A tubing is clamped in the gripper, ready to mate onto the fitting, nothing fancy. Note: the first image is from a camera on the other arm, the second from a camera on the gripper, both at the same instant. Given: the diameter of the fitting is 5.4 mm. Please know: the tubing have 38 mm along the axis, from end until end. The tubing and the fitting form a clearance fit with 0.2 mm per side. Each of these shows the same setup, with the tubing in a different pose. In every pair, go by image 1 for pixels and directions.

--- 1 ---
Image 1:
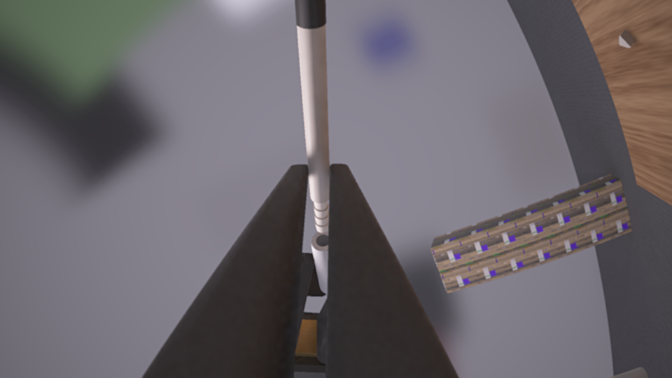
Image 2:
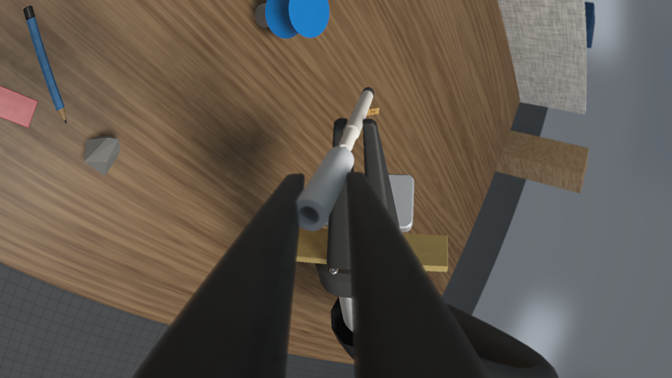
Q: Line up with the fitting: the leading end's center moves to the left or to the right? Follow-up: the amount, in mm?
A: 0.0 mm
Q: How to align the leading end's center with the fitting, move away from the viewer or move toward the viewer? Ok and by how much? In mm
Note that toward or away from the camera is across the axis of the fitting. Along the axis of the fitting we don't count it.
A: Away, 0.2 mm
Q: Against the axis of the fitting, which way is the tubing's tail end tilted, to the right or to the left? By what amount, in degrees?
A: Right, 3.0°
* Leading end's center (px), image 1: [323, 240]

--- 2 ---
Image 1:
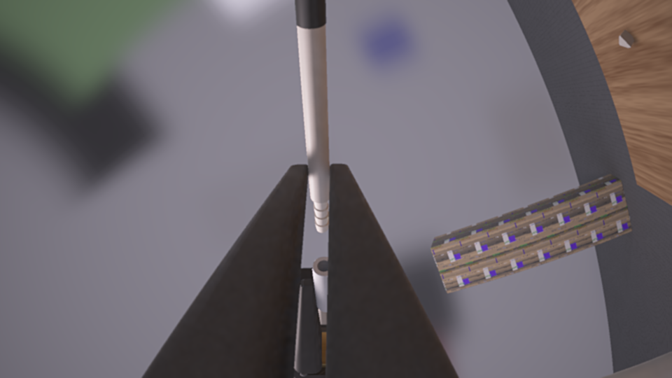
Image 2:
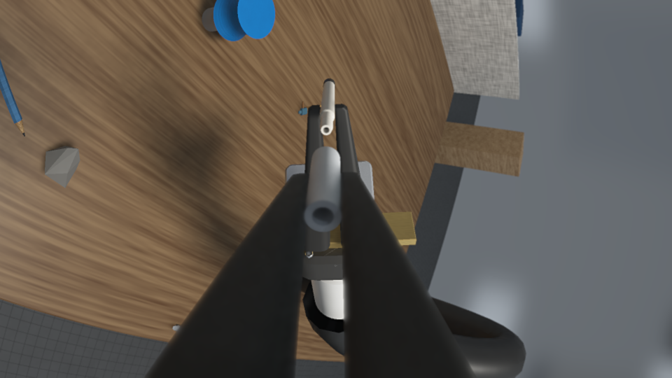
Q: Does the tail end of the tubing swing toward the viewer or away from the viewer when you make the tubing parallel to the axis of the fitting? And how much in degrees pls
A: 0.0°
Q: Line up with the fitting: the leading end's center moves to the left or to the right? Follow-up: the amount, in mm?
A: Right, 0.4 mm
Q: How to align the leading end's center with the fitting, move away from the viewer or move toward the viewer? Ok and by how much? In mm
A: Away, 2.5 mm
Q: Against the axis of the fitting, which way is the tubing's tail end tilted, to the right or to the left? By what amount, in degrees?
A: 0.0°
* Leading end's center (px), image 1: [323, 265]

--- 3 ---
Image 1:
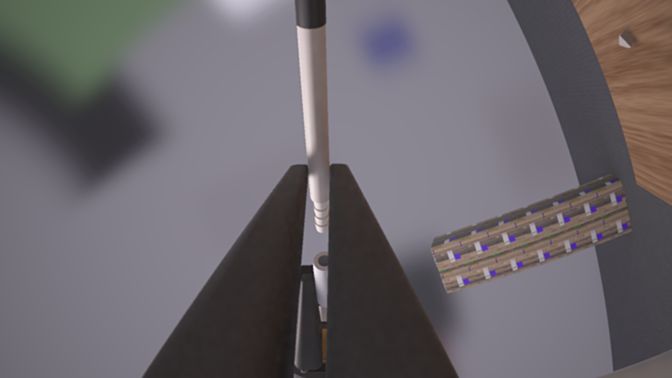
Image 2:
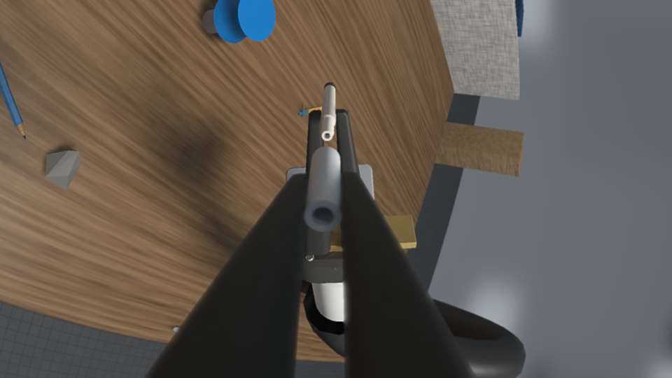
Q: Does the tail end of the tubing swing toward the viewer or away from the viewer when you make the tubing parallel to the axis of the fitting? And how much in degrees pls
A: Toward, 0.1°
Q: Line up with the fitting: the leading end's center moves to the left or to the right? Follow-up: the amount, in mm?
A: 0.0 mm
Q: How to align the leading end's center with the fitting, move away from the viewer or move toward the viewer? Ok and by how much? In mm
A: Away, 0.1 mm
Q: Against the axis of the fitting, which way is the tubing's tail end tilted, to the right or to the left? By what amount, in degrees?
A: 0.0°
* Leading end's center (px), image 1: [324, 260]

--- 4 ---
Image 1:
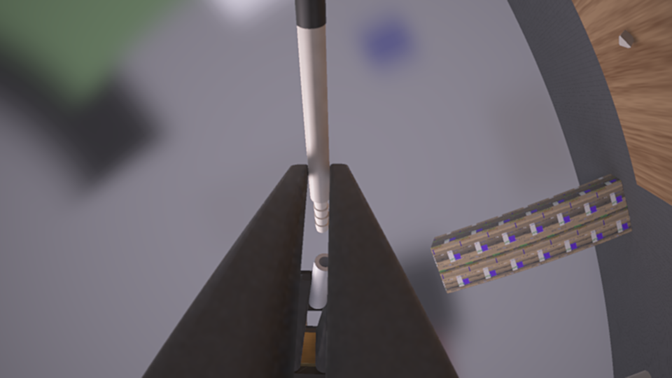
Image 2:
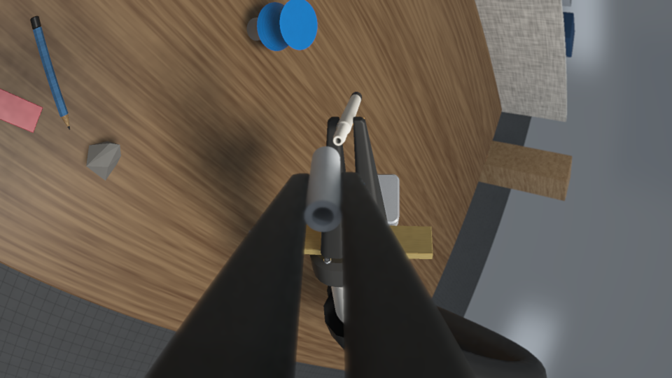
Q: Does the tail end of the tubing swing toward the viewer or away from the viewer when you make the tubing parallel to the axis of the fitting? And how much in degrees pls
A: Away, 1.7°
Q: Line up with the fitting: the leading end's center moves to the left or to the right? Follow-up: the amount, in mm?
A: Left, 0.3 mm
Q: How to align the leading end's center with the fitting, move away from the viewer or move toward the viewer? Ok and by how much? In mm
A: Toward, 3.5 mm
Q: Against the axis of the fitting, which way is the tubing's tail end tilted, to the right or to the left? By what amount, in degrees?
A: Left, 8.1°
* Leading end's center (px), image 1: [325, 261]
